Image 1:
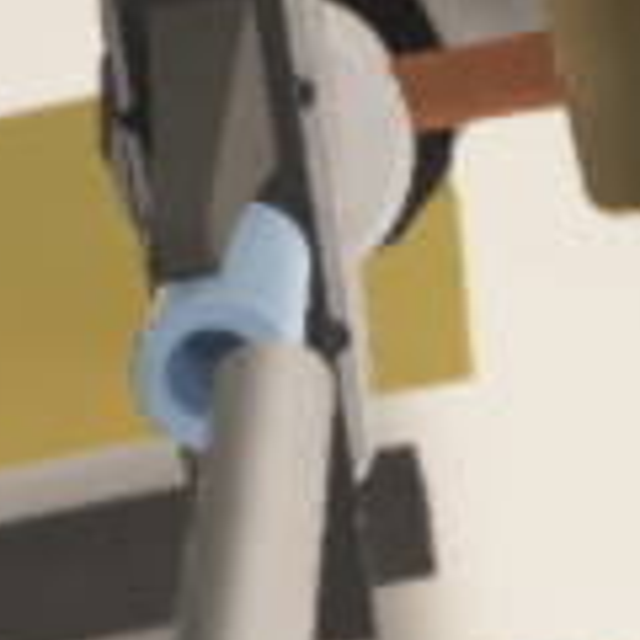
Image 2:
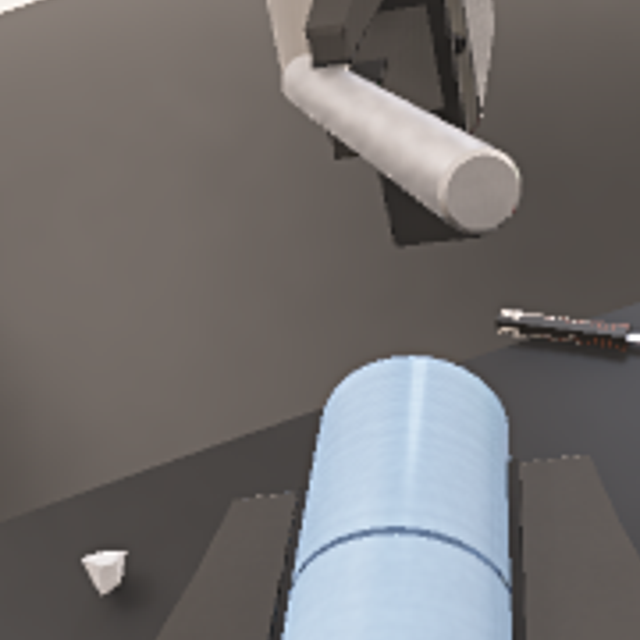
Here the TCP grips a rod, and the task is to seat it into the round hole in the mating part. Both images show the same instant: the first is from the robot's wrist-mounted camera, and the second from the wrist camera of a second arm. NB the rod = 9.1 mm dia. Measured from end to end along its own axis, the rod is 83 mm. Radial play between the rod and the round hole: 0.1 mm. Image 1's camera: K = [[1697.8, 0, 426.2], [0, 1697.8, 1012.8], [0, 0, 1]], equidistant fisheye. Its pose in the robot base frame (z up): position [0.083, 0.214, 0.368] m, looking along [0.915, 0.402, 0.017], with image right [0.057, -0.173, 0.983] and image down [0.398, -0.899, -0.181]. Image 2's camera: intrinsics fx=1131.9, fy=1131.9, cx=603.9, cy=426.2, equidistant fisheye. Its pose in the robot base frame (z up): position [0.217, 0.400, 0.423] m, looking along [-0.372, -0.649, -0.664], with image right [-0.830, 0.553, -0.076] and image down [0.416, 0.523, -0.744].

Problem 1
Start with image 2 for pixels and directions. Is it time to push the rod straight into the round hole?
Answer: Not yet. Tilt the rod's rear end 21 degrees right and 12 degrees toward the camera, pivoting on its tip. Shift the rod 4.9 mm left and 9.1 mm away from the camera. Then push it straight in.
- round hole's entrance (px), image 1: (214, 374)
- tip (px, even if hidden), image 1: (274, 380)
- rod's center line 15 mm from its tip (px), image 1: (257, 515)
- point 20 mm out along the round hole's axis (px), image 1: (197, 442)
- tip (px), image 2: (482, 192)
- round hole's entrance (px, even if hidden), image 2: (414, 432)
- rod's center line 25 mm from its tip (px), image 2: (408, 145)
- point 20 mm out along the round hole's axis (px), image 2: (425, 310)
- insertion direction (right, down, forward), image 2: [0.08, 0.59, -0.80]
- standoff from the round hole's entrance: 28.6 mm
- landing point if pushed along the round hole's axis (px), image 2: (479, 343)
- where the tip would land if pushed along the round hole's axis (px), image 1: (286, 293)
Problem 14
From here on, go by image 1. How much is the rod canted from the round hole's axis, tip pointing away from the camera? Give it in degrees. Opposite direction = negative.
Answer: -23
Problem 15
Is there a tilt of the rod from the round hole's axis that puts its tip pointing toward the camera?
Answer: yes
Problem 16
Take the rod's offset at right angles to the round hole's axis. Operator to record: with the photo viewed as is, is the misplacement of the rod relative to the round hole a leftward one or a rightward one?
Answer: Rightward
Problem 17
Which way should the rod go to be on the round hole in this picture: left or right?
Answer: left
